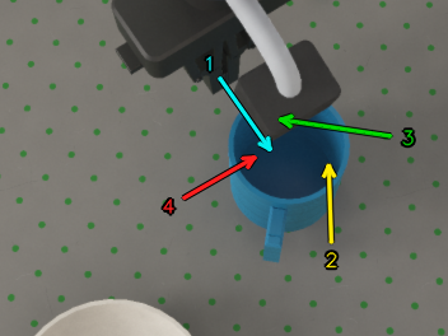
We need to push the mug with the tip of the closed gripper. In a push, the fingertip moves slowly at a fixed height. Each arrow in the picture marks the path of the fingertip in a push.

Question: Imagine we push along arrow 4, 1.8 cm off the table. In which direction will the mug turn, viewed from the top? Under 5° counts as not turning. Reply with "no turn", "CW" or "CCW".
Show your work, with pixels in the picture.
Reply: The push goes from [184, 197] to [254, 157].
In the picture, it goes mostly right.
The center of mass is at [284, 174]. Projected to the push's height, it's at [283, 181].
The push's line passes above the center of mass.
Pushing right, above the center of mass, turns it clockwise.
Answer: CW
